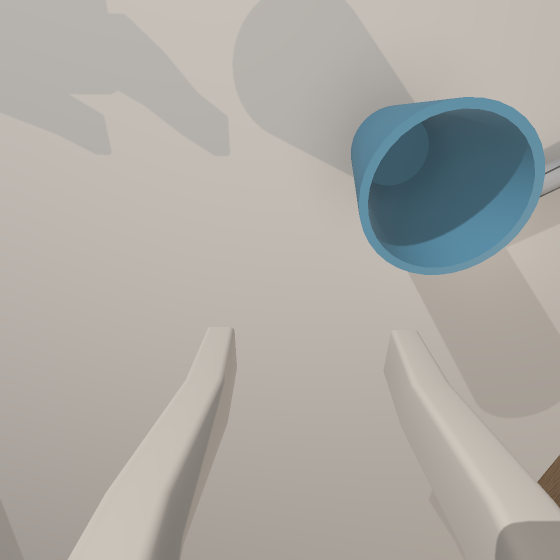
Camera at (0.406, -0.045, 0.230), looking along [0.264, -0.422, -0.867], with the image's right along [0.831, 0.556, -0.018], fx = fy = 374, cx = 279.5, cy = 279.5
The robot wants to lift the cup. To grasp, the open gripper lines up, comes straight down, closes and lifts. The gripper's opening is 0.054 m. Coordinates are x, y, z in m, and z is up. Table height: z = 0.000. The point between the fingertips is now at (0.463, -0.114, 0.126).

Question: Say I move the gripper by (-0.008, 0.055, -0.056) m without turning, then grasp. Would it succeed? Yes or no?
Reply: Yes

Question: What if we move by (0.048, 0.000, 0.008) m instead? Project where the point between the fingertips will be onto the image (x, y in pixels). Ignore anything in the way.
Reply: (416, 422)

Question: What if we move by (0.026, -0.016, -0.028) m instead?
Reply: (333, 357)

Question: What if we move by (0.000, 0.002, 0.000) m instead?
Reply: (315, 347)

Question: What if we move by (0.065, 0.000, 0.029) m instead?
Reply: (472, 492)

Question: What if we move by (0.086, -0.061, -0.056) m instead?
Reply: (360, 415)

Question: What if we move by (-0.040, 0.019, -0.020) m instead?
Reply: (247, 229)

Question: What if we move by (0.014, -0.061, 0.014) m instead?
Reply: (251, 484)

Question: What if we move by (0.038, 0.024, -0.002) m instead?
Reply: (434, 352)
